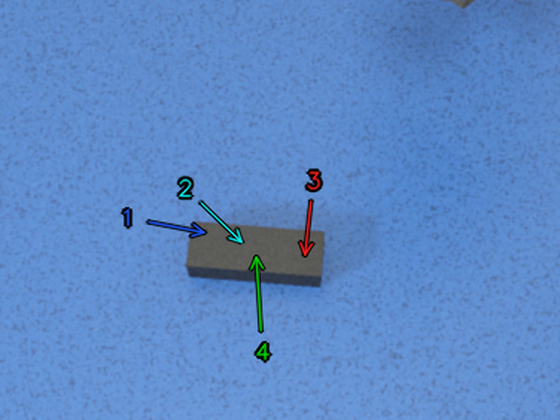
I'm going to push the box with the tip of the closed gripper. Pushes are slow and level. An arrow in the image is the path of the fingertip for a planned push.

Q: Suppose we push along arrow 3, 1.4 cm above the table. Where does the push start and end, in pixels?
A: From [311, 201] to [305, 254]

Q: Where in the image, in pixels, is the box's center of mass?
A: [256, 254]

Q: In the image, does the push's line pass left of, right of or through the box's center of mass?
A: Right of it

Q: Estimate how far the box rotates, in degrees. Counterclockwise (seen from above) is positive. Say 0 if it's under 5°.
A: -26
